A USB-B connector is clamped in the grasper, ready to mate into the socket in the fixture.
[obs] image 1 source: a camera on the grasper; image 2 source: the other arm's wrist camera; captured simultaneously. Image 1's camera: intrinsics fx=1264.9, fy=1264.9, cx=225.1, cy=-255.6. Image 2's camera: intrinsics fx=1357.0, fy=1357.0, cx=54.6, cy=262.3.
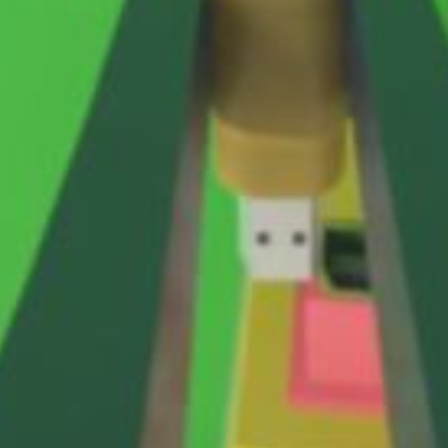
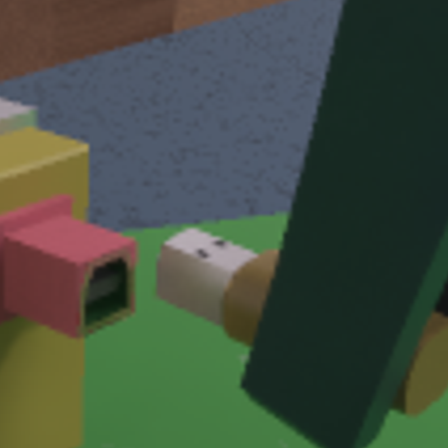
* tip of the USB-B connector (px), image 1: [281, 251]
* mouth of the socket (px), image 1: [362, 260]
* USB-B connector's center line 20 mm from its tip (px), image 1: [279, 97]
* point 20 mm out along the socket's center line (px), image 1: [365, 119]
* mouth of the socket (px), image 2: [107, 289]
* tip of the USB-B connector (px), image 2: [174, 259]
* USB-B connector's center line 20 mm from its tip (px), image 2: [306, 315]
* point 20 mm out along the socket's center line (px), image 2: [236, 339]
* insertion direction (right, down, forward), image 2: [-0.73, -0.28, 0.63]
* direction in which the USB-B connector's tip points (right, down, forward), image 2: [-0.72, -0.33, 0.61]
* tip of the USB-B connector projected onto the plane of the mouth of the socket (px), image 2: [149, 251]
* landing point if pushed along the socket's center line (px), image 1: [281, 278]
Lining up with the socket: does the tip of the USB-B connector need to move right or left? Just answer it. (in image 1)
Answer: right
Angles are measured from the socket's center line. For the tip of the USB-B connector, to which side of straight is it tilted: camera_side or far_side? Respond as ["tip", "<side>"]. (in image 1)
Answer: ["tip", "camera_side"]
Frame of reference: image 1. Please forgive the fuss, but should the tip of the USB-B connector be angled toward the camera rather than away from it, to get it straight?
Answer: No
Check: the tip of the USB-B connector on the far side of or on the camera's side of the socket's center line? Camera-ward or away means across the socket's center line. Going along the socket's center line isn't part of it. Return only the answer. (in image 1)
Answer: camera's side
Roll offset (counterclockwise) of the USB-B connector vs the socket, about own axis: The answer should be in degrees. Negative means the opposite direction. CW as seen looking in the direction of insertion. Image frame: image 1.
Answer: 5
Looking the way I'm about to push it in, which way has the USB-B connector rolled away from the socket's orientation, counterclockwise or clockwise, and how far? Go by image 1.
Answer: Counterclockwise, 5°.
